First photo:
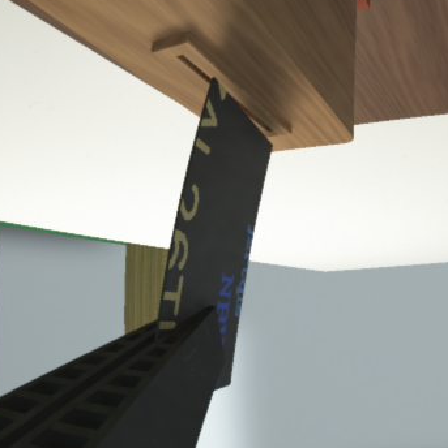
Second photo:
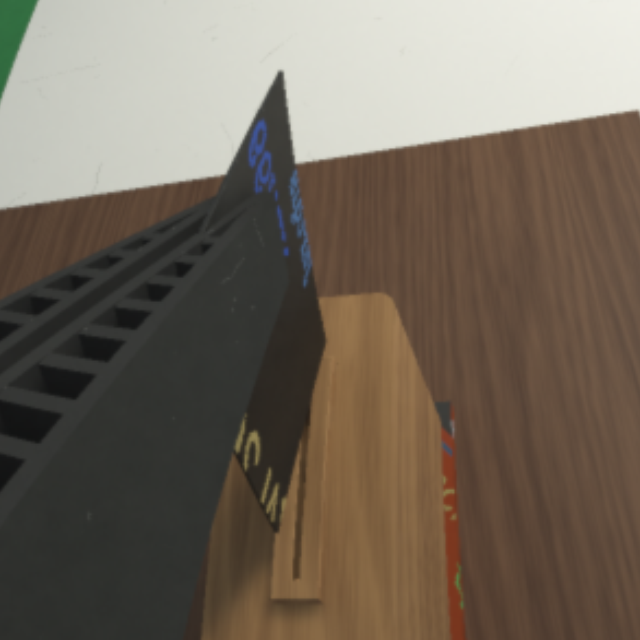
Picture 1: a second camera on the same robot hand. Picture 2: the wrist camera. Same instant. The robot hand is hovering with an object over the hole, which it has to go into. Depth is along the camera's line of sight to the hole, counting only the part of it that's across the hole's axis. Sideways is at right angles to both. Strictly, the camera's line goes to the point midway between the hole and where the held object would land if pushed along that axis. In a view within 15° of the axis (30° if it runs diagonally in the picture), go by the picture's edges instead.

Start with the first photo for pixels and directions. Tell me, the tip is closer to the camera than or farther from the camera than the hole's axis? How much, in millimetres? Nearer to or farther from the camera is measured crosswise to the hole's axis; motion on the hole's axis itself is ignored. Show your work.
The first photo: tip at (247, 115), hole at (231, 99)
The second photo: tip at (301, 431), hole at (301, 470)
Let g be the gap along the axis, d the offset away from the first photo's camera, and s the offset to the right in the first photo
s ≈ 5.3 mm
In the first photo it looks 4.8 mm out along the axis: 0.9 g + 0.43 d - 0.01 s = 4.8
In the second photo it looks 5.6 mm across the axis (right is positive): 0.93 d - 0.37 s = 5.6
Solving: g = 1.5 mm, d = 8.1 mm
Answer: 8.1 mm farther
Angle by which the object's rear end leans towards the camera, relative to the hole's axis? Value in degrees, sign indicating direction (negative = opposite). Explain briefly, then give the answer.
If it were straight, the object would be seen about 66° from end-on
It's seen about 71° from end-on
Its rear end leans 71 - 66 = 5° farther from the camera, so its tip points closer to the camera
Answer: -5
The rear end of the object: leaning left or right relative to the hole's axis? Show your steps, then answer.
Tip at (247, 115)
50 mm back along its center line: (211, 277)
If it were straight, that would be at (239, 279)
The difference has a component of 27.8 px left
At about 3.4 px/mm, that's 27.8 / 3.4 = 8.2 mm
Its rear end leans asin(8.2 / 50) = 9° that way, so its tip points right
Answer: Left
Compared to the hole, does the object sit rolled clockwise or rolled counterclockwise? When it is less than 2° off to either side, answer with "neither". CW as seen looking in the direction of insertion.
Clockwise
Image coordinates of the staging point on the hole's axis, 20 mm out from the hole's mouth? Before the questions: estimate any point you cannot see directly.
(225, 163)
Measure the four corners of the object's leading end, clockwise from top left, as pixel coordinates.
(214, 78), (217, 79), (272, 143), (269, 143)
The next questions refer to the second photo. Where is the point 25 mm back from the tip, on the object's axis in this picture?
(283, 376)
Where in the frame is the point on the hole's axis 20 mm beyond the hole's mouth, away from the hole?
(271, 428)
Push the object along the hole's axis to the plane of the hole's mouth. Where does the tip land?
(303, 434)
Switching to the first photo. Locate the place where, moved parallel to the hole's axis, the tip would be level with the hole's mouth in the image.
(247, 111)
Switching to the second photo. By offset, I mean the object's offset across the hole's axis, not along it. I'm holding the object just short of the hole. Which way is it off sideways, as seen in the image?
Right.
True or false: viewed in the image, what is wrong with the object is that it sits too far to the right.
True
